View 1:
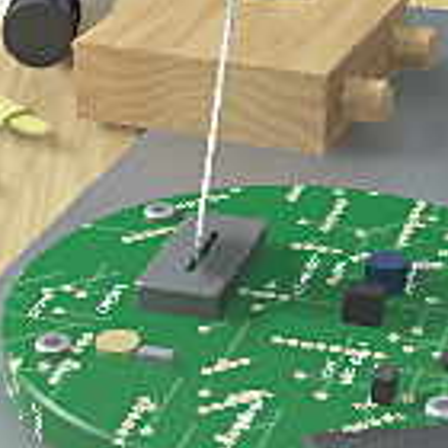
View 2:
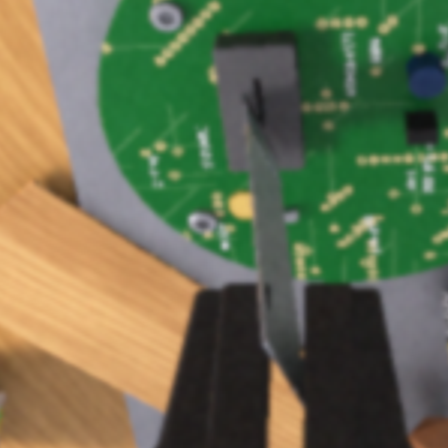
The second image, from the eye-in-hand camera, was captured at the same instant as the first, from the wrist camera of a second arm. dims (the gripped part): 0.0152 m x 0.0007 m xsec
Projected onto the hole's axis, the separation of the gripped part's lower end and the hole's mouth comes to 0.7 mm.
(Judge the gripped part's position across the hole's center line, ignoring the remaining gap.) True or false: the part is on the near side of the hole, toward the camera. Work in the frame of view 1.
True

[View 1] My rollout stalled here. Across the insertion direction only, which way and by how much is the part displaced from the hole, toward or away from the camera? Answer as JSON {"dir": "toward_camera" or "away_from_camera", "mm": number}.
{"dir": "toward_camera", "mm": 2.1}

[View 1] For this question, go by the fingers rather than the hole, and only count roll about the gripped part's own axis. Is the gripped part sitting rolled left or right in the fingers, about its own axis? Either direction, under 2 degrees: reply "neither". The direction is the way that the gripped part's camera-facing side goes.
Right

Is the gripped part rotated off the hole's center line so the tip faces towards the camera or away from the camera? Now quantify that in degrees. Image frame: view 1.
Towards, 3 degrees

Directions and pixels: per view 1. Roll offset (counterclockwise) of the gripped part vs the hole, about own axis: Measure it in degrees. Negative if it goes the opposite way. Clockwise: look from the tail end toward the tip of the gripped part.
18

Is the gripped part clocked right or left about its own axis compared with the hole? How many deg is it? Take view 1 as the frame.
Right, 18 degrees

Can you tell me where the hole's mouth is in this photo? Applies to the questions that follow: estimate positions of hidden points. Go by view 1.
(203,250)

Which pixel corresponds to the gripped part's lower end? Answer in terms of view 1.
(197,252)

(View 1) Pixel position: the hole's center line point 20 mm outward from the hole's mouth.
(202,141)

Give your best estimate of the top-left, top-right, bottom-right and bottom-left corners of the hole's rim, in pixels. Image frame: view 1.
(214,230), (220,230), (191,270), (185,270)

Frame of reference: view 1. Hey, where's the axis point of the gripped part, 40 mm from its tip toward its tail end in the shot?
(229,22)

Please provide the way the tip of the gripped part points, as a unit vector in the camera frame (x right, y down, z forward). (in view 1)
[-0.11, 0.88, 0.47]

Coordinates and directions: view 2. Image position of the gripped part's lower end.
(260,125)

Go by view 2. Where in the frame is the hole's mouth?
(261,113)

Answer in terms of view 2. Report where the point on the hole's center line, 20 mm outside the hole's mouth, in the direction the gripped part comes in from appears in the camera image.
(255,188)

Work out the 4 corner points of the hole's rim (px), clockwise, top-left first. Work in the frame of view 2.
(254,79), (260,78), (267,145), (261,145)

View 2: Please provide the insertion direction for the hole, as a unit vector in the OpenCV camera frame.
[-0.03, -0.57, 0.82]

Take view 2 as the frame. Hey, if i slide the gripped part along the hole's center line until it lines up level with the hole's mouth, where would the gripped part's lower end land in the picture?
(260,122)

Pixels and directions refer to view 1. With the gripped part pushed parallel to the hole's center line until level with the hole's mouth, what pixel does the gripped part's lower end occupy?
(197,255)
